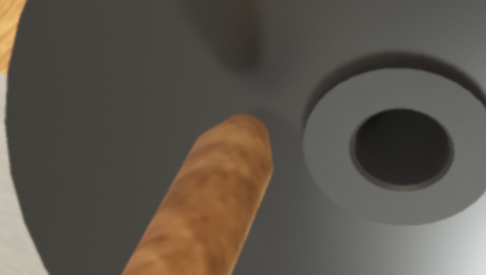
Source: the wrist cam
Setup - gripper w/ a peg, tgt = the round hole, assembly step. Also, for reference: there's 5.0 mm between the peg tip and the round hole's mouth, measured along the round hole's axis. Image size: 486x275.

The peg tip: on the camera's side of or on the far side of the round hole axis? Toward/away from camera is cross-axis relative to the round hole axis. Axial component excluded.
Camera's side
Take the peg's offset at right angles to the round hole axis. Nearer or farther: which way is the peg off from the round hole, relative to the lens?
Nearer
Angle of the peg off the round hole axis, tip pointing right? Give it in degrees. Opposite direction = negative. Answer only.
4
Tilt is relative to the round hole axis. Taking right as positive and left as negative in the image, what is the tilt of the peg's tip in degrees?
4°
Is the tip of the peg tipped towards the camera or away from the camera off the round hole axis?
Away
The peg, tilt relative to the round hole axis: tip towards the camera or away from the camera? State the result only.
Away
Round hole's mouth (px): (401, 150)
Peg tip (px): (245, 133)
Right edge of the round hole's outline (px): (448, 159)
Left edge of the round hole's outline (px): (354, 141)
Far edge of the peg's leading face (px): (242, 152)
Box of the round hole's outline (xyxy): [353, 111, 450, 188]
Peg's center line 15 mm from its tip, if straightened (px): (218, 213)
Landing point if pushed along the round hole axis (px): (253, 110)
